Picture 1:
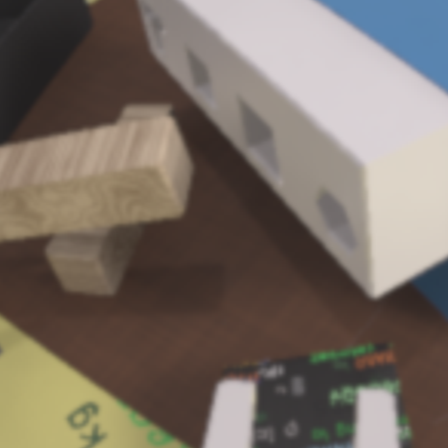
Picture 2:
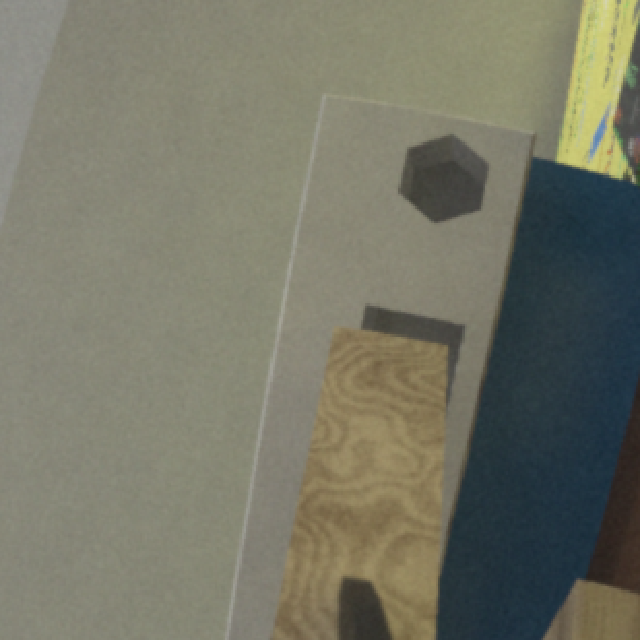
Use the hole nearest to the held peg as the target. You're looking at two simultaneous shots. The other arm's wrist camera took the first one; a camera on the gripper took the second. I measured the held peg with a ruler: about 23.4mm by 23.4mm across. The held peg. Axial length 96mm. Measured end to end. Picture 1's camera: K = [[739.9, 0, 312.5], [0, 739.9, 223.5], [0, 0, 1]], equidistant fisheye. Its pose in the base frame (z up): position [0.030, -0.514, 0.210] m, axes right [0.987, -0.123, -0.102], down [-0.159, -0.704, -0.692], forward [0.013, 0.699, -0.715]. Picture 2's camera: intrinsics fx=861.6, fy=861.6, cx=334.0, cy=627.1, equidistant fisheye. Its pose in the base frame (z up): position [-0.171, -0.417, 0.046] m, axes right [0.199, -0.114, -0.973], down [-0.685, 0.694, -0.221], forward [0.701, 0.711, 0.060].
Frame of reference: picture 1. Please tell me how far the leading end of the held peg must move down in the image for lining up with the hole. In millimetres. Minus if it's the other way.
+3.7
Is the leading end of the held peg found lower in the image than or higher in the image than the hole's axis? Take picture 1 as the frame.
Higher
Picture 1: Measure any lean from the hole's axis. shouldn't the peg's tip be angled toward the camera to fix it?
no
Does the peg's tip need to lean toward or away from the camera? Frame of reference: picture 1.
It needs to lean away from the camera.
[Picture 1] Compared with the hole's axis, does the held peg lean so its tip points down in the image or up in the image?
Down
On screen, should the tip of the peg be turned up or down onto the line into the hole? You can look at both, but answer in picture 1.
up
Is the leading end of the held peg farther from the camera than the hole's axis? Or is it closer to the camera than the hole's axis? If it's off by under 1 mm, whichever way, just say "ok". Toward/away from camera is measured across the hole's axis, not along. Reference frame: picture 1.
ok
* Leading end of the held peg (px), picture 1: (178, 165)
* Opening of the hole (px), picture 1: (259, 139)
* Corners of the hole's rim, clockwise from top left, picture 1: (236, 92), (272, 128), (282, 187), (247, 149)
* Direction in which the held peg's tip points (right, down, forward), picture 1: [0.98, -0.12, -0.16]
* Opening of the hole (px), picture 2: (406, 363)
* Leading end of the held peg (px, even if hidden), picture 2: (383, 376)
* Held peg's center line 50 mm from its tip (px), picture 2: (361, 548)
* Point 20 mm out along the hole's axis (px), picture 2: (401, 366)
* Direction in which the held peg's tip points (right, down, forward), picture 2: [0.12, -0.80, 0.59]
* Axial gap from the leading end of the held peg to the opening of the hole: 28.5 mm
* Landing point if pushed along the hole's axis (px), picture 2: (392, 370)
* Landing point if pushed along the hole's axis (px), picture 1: (254, 129)
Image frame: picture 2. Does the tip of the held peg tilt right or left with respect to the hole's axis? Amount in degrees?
0°
